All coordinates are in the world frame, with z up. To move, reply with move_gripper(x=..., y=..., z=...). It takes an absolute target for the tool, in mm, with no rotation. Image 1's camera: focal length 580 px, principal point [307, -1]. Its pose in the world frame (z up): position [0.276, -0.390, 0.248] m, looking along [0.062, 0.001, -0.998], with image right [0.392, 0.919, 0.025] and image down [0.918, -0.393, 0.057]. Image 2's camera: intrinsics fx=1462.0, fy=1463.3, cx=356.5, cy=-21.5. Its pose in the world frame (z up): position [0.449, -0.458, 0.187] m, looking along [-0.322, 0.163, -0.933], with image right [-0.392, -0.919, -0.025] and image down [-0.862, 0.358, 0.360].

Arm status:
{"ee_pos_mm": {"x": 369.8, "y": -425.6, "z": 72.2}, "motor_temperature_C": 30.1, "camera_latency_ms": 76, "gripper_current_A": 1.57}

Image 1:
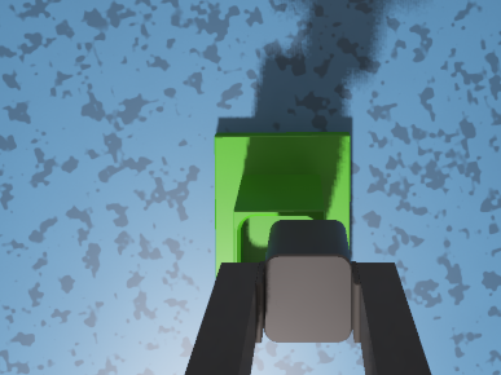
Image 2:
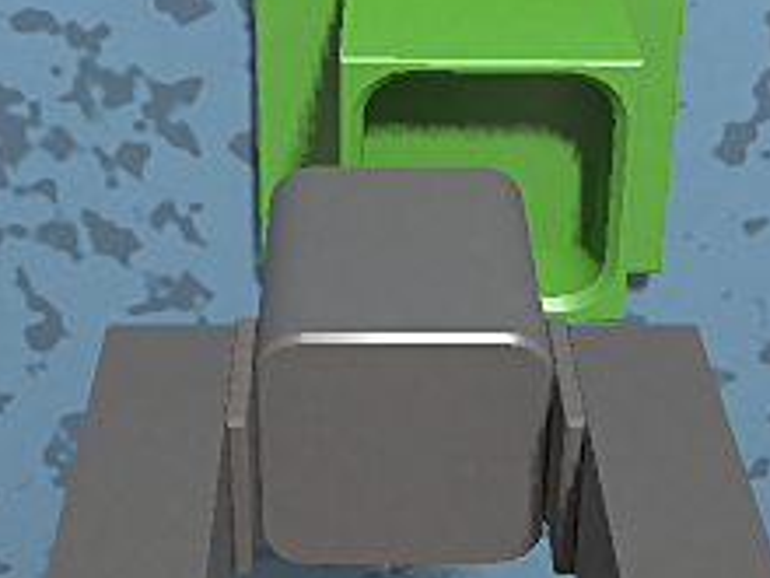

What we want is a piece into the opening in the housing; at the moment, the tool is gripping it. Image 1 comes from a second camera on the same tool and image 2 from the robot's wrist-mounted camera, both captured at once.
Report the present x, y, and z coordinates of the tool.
{"x": 369.8, "y": -425.6, "z": 72.2}
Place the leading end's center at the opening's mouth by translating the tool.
move_gripper(x=369.4, y=-436.5, z=62.8)
